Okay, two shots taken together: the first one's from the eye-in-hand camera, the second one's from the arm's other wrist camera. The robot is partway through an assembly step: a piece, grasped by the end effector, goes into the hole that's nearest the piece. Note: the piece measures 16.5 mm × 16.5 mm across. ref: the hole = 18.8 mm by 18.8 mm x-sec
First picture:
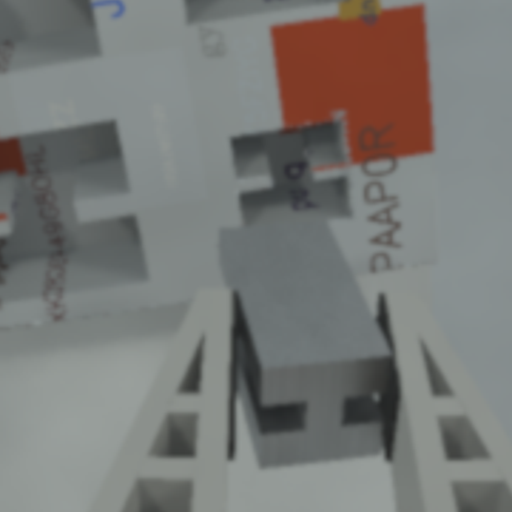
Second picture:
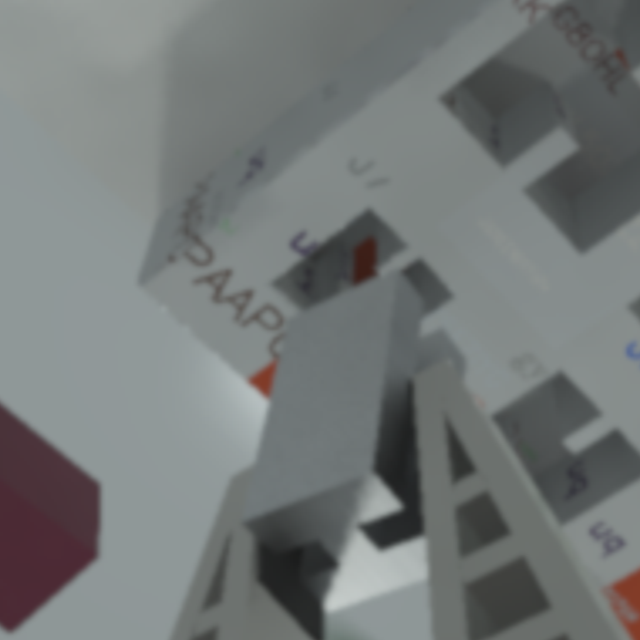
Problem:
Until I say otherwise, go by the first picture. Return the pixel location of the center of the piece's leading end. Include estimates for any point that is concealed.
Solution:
[271, 271]
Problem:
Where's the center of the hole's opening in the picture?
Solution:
[292, 178]
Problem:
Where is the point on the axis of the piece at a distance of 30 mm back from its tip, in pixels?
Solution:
[315, 389]
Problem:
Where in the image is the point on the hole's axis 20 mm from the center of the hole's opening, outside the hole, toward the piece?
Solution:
[306, 239]
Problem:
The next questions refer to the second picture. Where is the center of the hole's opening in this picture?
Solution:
[363, 289]
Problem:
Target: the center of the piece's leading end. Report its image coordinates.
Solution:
[377, 339]
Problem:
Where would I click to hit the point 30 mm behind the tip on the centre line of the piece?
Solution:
[353, 510]
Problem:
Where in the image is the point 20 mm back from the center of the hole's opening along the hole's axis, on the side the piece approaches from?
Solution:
[359, 371]
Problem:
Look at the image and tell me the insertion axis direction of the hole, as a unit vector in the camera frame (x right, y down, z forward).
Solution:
[0.08, -0.55, 0.83]
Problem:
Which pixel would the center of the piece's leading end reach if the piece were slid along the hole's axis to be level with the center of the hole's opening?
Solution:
[379, 249]
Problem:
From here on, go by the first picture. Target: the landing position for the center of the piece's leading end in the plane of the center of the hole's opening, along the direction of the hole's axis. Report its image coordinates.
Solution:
[259, 201]
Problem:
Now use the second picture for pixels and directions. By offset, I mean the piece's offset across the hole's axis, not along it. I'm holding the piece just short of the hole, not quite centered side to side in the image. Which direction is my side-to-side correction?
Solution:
Leftward.
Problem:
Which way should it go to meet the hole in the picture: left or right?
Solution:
Left
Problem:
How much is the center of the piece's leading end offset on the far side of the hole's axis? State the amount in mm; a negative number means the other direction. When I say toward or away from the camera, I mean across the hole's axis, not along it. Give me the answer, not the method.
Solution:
-6.6
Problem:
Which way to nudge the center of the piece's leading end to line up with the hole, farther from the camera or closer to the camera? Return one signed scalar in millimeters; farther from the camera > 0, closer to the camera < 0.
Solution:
+6.6
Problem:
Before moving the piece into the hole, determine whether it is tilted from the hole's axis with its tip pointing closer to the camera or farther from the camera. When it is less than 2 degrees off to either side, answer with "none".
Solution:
closer
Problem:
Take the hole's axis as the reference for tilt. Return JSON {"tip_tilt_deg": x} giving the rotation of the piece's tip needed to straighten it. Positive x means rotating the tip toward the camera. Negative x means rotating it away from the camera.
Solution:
{"tip_tilt_deg": -4}
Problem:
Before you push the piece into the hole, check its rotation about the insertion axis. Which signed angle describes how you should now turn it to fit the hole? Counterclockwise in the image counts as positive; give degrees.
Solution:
+9°
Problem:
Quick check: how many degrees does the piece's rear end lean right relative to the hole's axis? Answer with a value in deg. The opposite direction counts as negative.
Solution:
-4
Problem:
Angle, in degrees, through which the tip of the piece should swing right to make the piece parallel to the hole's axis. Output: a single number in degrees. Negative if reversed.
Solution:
-4
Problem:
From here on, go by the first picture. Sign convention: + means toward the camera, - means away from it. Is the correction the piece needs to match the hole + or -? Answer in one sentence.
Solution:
The correction is +.
